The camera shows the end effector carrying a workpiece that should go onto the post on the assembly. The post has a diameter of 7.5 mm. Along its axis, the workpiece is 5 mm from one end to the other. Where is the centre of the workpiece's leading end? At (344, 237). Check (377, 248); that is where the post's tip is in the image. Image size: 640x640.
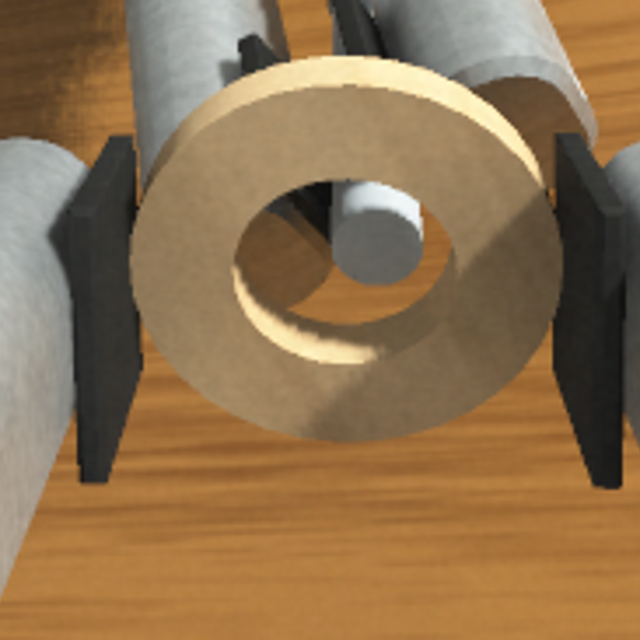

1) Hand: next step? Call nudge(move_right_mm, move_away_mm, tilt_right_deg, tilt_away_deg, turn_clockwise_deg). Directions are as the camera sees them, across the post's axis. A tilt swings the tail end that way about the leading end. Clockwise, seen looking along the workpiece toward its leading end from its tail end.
nudge(2.6, 2.3, 0, 1, 0)

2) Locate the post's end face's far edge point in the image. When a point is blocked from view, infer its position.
(378, 285)

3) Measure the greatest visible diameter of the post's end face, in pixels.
92

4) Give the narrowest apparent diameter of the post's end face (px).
75

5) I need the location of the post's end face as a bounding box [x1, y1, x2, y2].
[331, 209, 423, 285]

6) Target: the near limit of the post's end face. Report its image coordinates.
(376, 209)

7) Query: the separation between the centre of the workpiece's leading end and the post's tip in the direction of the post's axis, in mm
2

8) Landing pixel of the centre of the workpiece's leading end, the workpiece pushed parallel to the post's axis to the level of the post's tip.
(344, 225)
